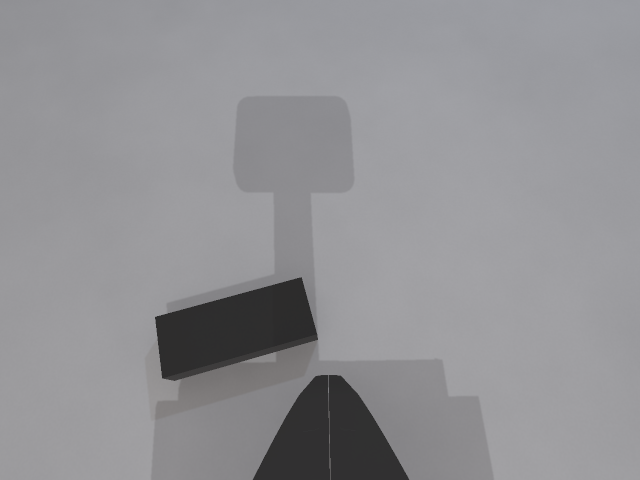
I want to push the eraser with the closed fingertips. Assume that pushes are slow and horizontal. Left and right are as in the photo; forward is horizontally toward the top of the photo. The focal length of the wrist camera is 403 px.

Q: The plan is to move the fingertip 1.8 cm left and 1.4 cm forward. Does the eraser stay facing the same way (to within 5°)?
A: No

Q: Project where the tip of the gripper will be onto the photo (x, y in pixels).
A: [275, 334]

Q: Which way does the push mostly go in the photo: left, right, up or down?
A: left

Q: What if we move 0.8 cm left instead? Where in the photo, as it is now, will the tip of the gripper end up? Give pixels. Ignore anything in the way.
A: [303, 378]

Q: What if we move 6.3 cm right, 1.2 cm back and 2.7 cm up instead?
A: [579, 420]

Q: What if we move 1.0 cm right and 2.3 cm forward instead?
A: [357, 310]
